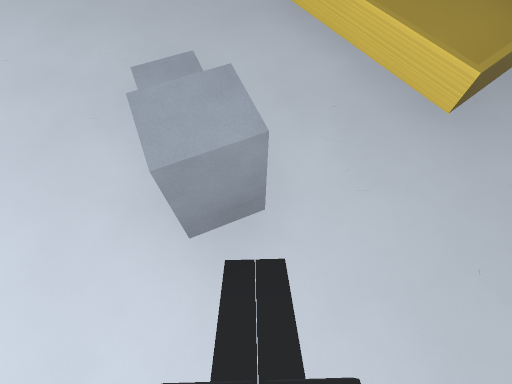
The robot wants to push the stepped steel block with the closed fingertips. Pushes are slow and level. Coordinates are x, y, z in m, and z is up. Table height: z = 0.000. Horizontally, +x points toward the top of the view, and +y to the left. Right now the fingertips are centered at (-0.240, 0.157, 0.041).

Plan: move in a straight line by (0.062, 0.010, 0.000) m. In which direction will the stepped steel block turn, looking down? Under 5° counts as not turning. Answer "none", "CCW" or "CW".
CCW

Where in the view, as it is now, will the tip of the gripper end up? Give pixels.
(234, 135)

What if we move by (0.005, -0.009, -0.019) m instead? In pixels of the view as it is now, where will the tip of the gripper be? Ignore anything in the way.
(277, 271)

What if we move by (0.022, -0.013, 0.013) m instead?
(292, 201)
